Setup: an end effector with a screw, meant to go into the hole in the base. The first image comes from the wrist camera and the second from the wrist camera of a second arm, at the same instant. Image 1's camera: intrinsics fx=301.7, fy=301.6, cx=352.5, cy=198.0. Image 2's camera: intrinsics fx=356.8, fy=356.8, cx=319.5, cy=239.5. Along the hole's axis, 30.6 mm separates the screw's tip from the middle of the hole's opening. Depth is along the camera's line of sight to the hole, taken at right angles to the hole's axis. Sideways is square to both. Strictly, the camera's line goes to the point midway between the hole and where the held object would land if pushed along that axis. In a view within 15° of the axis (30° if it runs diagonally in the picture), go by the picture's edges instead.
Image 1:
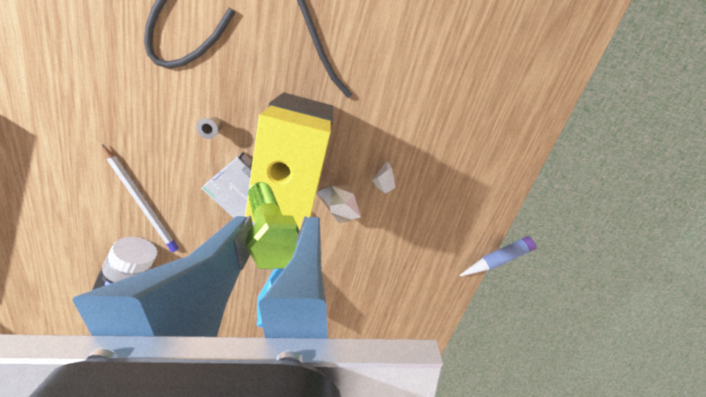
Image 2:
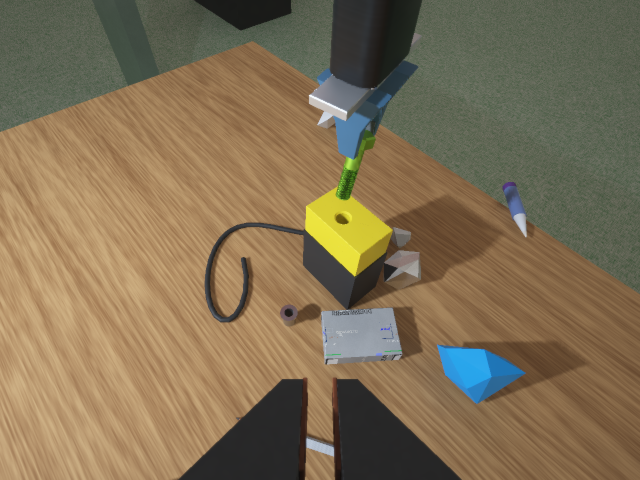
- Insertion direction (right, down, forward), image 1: [-0.06, -0.42, 0.90]

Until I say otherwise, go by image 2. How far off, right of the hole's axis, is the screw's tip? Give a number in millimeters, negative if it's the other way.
-3.0
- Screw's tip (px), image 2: [342, 196]
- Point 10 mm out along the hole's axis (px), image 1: [277, 178]

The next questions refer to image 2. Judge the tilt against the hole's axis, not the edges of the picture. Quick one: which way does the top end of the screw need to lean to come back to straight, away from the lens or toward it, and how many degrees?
Toward the lens, 17°

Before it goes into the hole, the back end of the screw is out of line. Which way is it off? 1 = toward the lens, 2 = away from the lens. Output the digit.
2
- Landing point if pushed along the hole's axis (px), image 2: [339, 220]

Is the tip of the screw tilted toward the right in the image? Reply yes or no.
no

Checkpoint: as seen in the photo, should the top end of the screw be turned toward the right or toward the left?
left
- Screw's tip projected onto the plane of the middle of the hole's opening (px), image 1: [271, 171]
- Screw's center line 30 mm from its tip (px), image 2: [352, 162]
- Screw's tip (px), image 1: [260, 192]
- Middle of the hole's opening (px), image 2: [343, 217]
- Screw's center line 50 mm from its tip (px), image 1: [276, 243]
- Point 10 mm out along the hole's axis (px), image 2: [344, 210]
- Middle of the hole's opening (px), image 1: [279, 172]

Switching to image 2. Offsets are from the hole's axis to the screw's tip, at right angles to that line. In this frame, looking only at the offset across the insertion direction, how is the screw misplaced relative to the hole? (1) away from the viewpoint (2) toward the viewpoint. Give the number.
2

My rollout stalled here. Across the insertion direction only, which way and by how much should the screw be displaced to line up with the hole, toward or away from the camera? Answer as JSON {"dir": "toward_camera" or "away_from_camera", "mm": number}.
{"dir": "away_from_camera", "mm": 4.1}
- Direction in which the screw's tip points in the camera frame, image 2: [-0.21, 0.77, 0.61]
